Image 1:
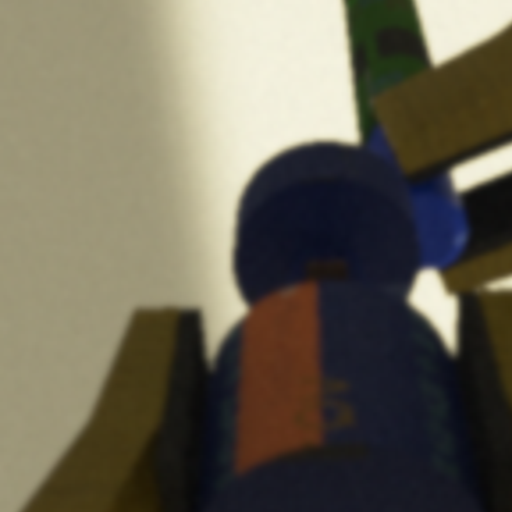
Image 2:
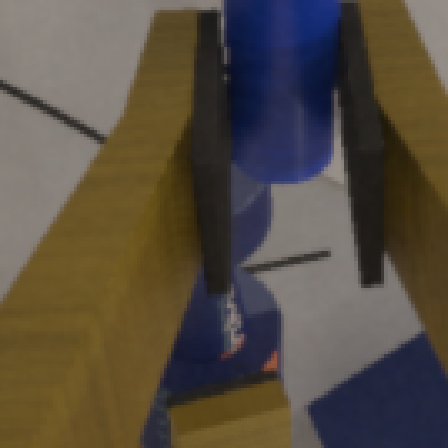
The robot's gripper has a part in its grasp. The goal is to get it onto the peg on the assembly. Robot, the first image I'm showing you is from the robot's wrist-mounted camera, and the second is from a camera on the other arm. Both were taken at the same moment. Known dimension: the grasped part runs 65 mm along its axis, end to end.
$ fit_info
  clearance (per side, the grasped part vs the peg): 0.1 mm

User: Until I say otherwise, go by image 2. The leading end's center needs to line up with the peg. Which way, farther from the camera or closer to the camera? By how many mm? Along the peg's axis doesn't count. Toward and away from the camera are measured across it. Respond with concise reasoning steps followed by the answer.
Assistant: Image 2: leading end at [185, 160], peg at [282, 157]
Image 1: leading end at [323, 222], peg at [423, 240]
Let g be the gap along the axis, d the offset away from image 2's camera, and s the offset to the right in image 2
s ≈ -13.2 mm
In image 2 it looks 0.2 mm out along the axis: 0.71 g - 0.7 d - 0.05 s = 0.2
In image 1 it looks -12.8 mm across the axis (right is positive): -1.0 d + 0.08 s = -12.8
Solving: g = 10.9 mm, d = 11.7 mm
=> Closer, 11.7 mm
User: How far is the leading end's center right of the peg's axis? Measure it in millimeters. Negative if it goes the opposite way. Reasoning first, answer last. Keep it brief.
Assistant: Leading end at [185, 160], peg at [282, 157]
Gap along the axis ≈ 11.0 mm
Pushed straight on, it lands at [179, 102]
Its miss has a component of 99.7 px left
Scale that way ≈ 7.56 px/mm
Offset = 99.7 / 7.56 = 13.2 mm
=> -13.2
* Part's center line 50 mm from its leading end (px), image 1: [335, 452]
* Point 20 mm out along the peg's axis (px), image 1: [437, 312]
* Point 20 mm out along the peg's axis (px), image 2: [283, 259]
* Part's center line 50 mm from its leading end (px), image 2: [204, 364]
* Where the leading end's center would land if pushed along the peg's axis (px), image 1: [322, 186]
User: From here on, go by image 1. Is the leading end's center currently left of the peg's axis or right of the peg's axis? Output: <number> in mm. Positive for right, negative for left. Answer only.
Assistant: -13.8
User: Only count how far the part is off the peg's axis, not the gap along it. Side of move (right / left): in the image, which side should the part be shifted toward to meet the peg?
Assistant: Right
